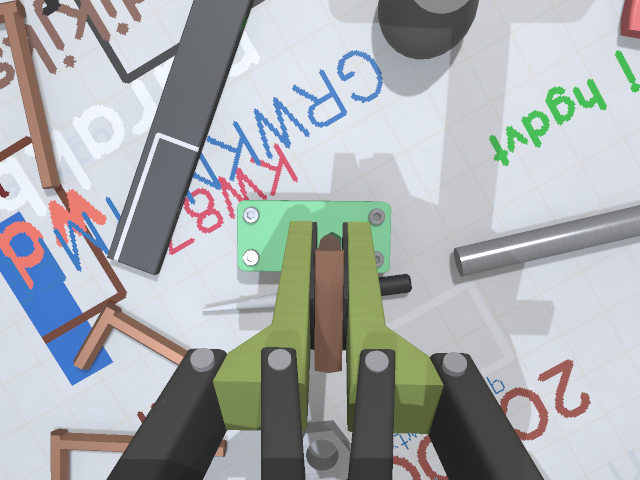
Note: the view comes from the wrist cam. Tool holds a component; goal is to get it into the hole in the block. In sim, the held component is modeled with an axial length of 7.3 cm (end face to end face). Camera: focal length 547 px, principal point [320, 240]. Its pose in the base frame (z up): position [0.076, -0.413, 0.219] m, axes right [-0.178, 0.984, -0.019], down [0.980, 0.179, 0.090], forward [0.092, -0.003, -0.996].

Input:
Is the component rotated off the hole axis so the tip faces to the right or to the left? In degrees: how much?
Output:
0°
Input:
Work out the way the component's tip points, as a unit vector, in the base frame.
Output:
[0.02, 0.00, -1.00]
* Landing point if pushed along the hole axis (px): [329, 241]
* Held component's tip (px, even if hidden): [329, 244]
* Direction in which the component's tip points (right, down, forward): [0.02, -0.07, 1.00]
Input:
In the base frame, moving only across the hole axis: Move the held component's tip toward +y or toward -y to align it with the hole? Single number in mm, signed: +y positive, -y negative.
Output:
1.0
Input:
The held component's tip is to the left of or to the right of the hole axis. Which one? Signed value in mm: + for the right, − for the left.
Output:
-1.0
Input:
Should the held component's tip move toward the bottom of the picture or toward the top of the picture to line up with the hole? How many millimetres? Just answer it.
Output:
Down, 0.4 mm
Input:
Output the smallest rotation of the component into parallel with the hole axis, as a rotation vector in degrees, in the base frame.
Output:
[0, 1, 0]
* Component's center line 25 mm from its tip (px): [329, 250]
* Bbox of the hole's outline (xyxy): [322, 232, 341, 252]
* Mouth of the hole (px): [332, 242]
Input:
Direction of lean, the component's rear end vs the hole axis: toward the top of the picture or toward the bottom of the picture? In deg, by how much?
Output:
Up, 1°
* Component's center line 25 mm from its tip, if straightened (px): [329, 251]
